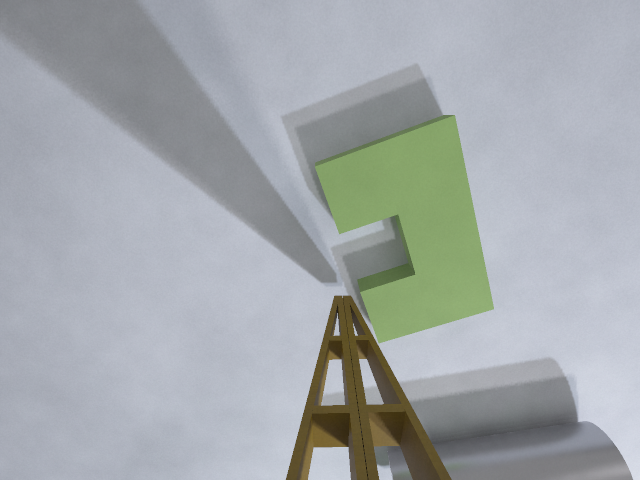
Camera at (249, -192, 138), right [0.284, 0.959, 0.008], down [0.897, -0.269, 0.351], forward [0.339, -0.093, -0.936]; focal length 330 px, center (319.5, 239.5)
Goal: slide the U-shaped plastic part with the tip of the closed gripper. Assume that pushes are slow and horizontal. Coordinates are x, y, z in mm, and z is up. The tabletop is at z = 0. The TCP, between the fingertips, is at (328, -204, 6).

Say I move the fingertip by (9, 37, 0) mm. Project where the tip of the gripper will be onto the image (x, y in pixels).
(426, 294)

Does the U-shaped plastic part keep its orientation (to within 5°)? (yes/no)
no
